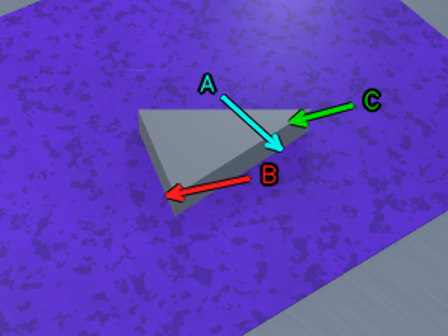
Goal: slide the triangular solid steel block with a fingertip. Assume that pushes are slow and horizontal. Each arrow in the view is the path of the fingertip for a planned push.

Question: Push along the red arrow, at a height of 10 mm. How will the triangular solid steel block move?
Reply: It slides, and turns clockwise by about 15° (seen from above).
